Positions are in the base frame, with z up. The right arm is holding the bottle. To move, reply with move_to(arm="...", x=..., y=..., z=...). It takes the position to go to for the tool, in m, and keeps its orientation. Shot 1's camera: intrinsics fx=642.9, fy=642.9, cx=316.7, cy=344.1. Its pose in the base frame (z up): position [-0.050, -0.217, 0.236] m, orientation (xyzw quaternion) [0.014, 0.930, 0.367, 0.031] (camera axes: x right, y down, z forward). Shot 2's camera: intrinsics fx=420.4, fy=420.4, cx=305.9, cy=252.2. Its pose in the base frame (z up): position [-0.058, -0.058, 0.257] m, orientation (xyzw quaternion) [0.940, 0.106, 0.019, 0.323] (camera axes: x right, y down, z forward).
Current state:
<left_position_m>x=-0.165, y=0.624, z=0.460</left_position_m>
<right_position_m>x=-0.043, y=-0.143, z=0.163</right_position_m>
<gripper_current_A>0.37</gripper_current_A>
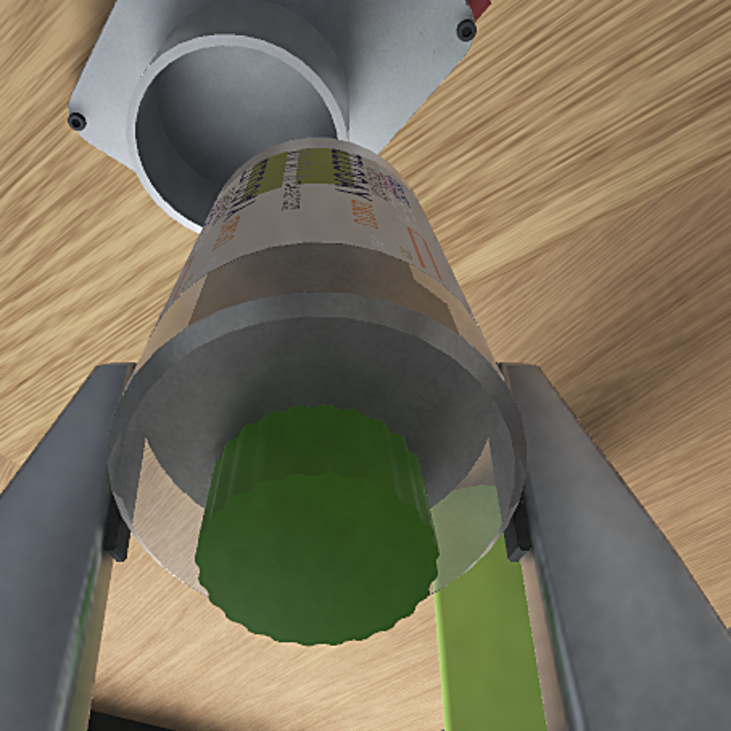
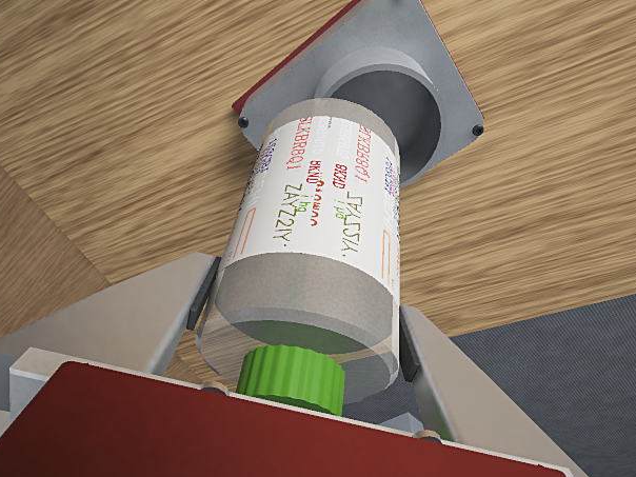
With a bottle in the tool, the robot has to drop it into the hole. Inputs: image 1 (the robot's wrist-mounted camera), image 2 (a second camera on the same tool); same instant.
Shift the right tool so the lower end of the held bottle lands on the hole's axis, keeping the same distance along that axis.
move_to(arm="right", x=-0.018, y=-0.147, z=0.163)

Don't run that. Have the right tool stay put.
move_to(arm="right", x=-0.043, y=-0.143, z=0.163)
